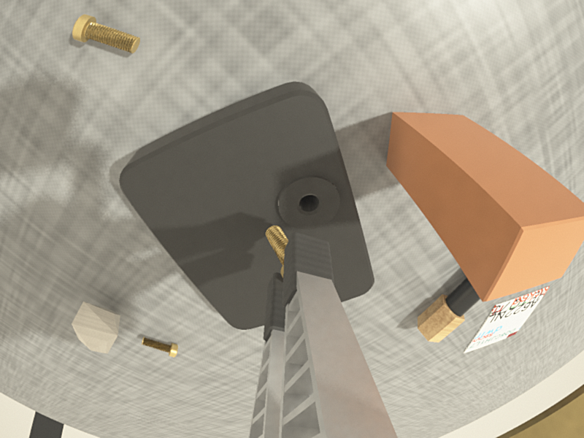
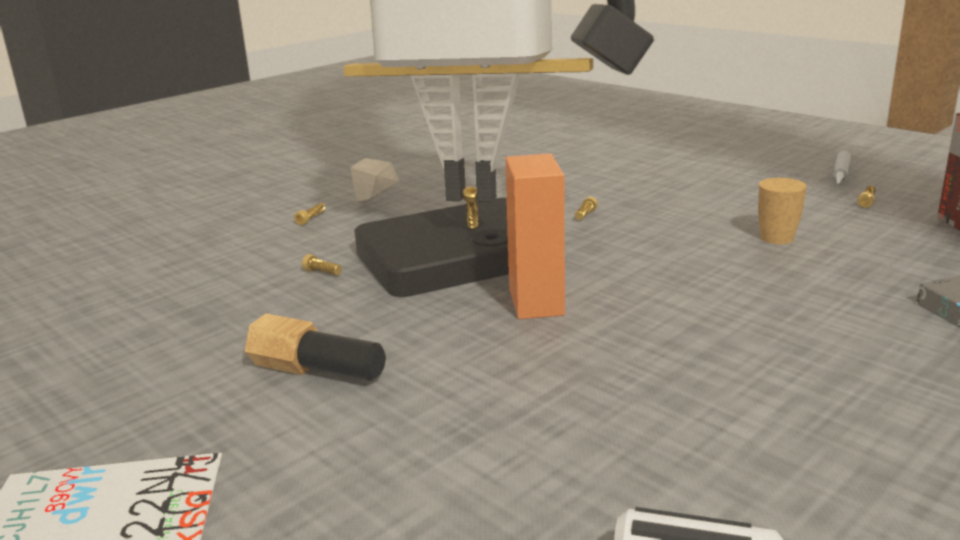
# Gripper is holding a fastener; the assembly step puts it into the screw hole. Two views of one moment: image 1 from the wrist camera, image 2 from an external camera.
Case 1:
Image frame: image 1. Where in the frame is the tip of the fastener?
(273, 231)
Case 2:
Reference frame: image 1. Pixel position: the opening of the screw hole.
(309, 204)
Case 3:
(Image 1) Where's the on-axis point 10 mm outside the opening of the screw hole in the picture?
(314, 221)
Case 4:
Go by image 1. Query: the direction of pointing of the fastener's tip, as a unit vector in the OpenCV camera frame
[-0.39, -0.56, 0.73]
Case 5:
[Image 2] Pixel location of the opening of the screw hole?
(491, 236)
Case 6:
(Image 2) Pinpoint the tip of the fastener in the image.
(473, 225)
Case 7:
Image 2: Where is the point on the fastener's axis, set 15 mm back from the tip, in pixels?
(471, 203)
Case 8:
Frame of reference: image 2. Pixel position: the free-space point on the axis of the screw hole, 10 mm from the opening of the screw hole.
(490, 219)
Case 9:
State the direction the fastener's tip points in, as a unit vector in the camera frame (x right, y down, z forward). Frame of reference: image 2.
[0.04, 0.76, 0.65]
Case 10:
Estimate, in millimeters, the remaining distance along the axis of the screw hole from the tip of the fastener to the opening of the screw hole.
2 mm
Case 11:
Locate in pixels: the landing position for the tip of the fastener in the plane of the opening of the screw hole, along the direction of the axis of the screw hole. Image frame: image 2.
(473, 228)
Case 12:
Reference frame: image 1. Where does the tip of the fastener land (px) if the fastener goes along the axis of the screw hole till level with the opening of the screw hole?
(272, 228)
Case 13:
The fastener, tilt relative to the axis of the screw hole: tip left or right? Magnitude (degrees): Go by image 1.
16.1° left
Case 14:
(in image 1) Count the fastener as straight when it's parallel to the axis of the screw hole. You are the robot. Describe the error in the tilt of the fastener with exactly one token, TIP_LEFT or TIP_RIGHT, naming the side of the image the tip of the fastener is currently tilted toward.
TIP_LEFT
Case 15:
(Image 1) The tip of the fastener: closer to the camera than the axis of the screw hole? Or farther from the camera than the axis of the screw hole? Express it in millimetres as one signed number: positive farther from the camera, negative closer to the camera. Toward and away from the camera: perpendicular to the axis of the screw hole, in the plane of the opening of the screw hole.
7
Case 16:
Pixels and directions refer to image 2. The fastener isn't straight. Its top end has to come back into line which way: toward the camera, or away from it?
away
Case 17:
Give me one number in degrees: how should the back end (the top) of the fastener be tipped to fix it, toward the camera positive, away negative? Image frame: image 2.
-16.5°
